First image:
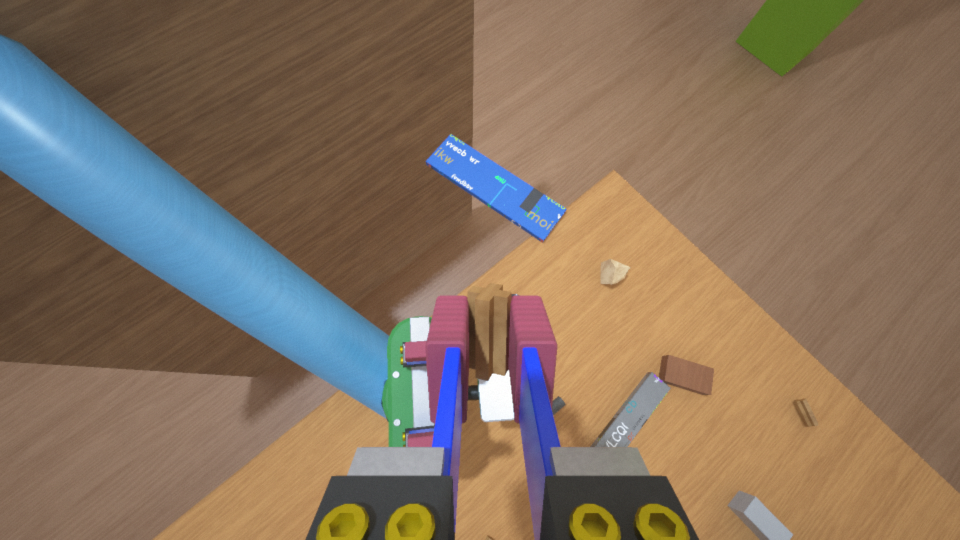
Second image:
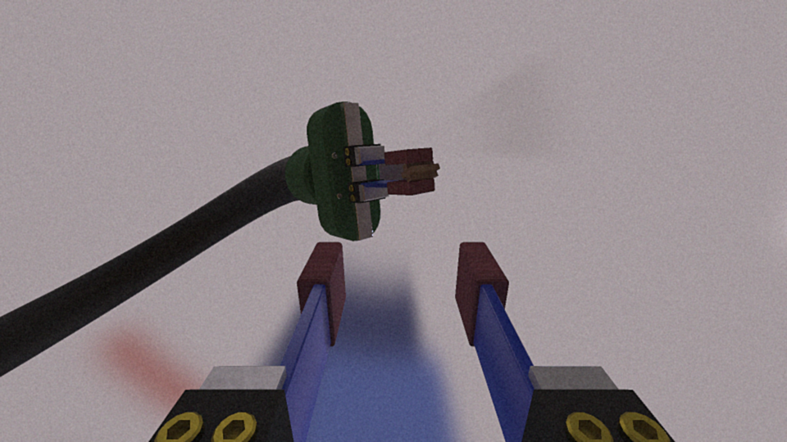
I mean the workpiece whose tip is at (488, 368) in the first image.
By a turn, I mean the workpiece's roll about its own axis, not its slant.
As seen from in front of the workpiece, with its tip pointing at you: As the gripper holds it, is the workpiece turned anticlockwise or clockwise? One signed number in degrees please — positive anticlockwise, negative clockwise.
21.1
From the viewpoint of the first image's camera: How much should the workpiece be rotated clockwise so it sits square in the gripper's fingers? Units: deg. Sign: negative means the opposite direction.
-21.1
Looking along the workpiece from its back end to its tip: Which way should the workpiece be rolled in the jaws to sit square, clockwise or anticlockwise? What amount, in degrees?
Anticlockwise, 21.1 deg
